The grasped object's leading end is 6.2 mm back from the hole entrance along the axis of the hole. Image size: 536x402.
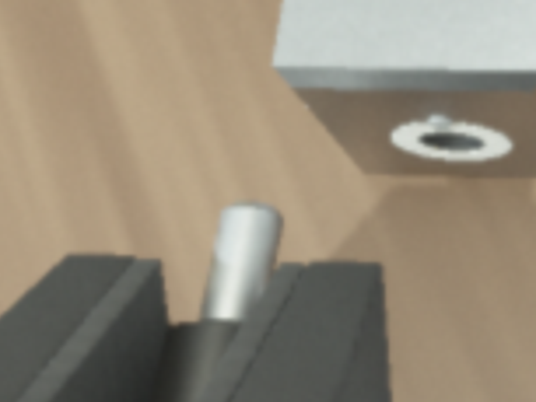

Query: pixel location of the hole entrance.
(451, 141)

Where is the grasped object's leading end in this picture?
(255, 206)

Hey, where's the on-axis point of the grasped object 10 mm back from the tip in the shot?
(230, 321)

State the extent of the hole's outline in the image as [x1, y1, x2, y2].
[417, 130, 486, 151]

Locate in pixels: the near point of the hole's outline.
(455, 131)

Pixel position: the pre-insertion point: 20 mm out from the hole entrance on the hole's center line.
(428, 375)

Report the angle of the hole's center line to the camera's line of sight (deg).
73 deg

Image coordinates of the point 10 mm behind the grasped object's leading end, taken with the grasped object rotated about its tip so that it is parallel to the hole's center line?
(235, 321)

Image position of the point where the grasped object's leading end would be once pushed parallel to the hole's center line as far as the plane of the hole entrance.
(266, 140)

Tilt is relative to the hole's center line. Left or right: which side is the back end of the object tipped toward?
Left

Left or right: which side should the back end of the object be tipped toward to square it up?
Right

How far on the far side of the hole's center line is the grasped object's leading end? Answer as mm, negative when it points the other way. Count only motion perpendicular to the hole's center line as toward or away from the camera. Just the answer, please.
5.4

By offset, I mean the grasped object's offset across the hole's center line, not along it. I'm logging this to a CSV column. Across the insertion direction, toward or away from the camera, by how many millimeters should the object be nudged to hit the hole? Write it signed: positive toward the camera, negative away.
5.4
